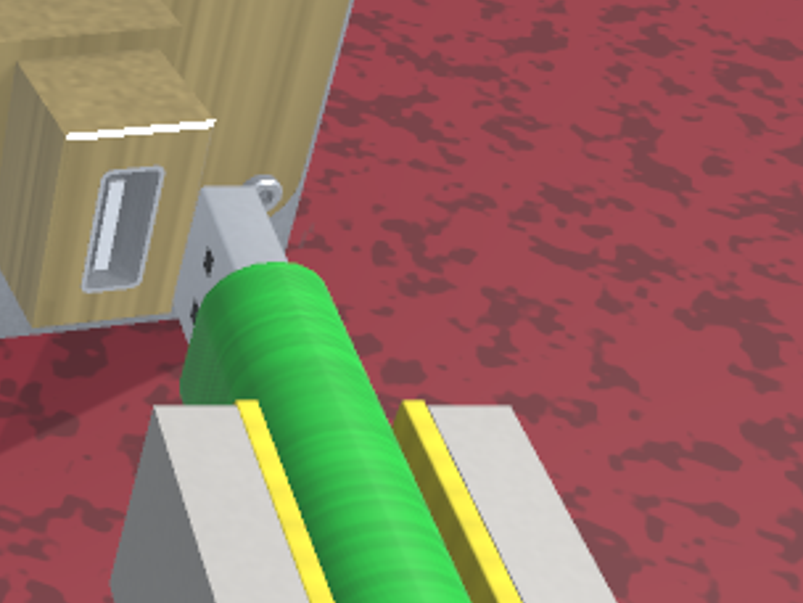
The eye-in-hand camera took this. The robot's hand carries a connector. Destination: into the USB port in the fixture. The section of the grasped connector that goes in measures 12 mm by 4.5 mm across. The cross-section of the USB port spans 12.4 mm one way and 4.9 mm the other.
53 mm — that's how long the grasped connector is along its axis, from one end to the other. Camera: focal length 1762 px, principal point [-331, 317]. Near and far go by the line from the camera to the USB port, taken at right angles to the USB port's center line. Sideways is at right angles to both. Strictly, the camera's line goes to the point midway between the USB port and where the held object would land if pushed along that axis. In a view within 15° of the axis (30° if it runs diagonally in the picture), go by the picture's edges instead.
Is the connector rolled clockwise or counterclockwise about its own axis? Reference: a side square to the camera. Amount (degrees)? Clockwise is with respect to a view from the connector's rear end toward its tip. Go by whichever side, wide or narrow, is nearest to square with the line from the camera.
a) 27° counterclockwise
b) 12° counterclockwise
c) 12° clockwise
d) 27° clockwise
d
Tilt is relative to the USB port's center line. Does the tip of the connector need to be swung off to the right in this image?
No.
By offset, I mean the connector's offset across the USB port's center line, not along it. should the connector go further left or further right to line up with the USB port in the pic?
further left
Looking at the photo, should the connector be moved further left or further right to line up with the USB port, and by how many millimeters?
Further left, 5.6 mm
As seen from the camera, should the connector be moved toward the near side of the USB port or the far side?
far
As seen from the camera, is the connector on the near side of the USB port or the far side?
near
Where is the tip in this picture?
[212, 244]
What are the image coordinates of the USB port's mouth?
[121, 230]
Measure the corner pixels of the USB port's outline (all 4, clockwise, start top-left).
[106, 174], [160, 169], [136, 283], [84, 289]
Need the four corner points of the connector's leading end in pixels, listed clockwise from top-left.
[200, 185], [256, 185], [224, 301], [171, 300]
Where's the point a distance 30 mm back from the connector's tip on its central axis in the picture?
[317, 510]
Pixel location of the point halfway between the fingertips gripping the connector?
[297, 489]
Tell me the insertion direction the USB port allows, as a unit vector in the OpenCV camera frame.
[-0.18, -0.61, 0.77]
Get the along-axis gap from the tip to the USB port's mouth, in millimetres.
10.6 mm
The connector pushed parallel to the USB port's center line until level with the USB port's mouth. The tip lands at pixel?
[162, 173]
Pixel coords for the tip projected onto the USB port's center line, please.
[169, 303]
